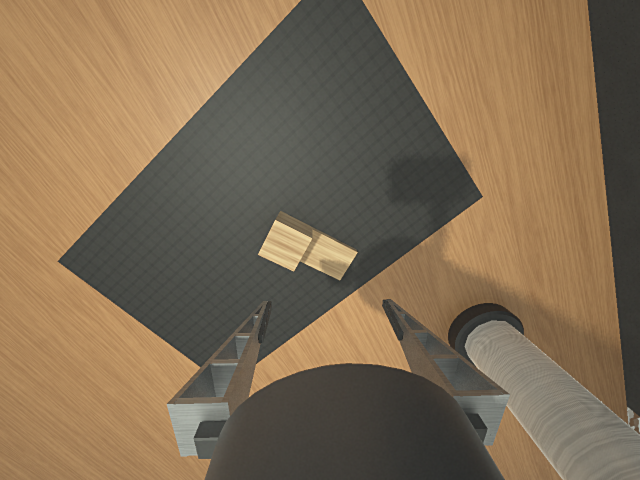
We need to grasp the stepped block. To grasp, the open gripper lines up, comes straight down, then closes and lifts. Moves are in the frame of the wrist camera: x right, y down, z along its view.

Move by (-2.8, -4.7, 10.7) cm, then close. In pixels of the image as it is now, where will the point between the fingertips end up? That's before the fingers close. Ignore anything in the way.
(298, 234)

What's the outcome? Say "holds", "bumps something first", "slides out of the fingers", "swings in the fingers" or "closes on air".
holds

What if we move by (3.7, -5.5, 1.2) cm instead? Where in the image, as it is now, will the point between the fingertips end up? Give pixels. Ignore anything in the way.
(379, 218)

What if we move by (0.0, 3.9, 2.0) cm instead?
(326, 349)

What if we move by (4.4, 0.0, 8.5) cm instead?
(369, 281)

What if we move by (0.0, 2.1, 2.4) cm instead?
(326, 323)

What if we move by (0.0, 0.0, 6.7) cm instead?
(325, 284)

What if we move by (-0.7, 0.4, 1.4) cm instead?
(316, 303)

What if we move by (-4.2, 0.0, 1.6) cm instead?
(267, 297)

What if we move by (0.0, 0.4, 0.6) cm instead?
(327, 306)
